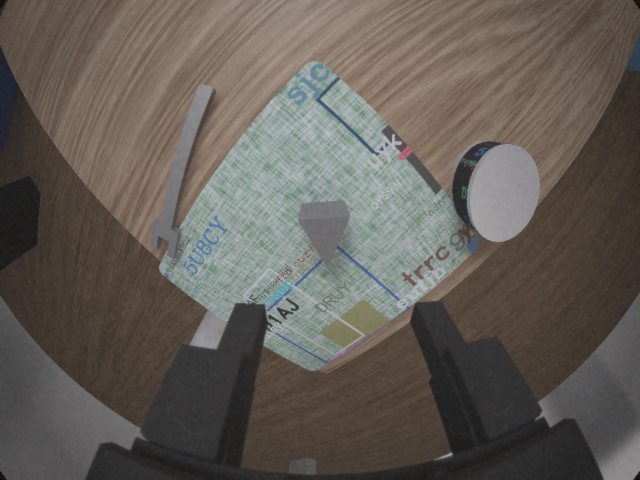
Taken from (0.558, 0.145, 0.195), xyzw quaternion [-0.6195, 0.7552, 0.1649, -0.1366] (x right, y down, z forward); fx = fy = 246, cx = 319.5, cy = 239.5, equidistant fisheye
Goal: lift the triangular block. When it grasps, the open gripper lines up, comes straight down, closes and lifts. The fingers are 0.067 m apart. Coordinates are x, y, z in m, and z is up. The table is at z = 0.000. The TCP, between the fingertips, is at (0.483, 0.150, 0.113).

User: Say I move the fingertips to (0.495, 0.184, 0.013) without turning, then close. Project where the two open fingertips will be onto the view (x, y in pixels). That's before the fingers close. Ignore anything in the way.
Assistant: (246, 223) and (328, 223)

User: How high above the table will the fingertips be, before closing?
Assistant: 0.013 m

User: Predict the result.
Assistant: A finger hits the triangular block on the way in.

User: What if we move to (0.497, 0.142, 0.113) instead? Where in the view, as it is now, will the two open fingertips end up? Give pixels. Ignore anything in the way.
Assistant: (273, 286) and (429, 284)

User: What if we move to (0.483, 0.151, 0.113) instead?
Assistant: (264, 314) and (409, 312)
